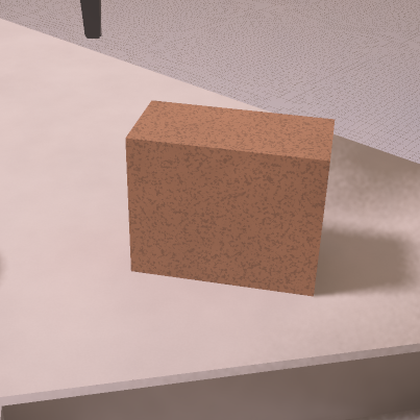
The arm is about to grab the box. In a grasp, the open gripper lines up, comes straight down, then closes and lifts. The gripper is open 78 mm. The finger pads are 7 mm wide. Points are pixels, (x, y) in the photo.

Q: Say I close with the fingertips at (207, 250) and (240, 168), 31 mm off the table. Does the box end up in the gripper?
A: Yes.
